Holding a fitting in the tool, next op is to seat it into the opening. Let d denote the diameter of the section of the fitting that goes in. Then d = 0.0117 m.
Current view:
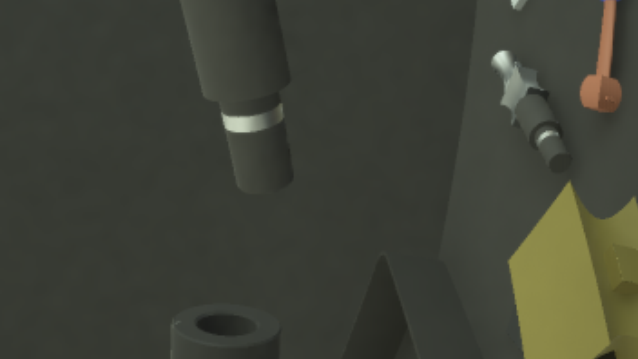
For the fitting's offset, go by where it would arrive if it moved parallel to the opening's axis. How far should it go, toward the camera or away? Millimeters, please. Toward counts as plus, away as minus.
+9.2 mm
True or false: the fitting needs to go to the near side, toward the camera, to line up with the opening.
True
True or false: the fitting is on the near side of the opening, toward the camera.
False
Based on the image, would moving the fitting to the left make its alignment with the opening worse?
No
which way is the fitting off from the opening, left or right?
right
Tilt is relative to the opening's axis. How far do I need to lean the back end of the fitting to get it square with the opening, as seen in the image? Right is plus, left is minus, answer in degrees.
12°
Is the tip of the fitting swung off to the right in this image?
Yes.
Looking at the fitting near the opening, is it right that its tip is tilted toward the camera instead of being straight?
No
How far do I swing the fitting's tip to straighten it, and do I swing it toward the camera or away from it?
13°, toward the camera
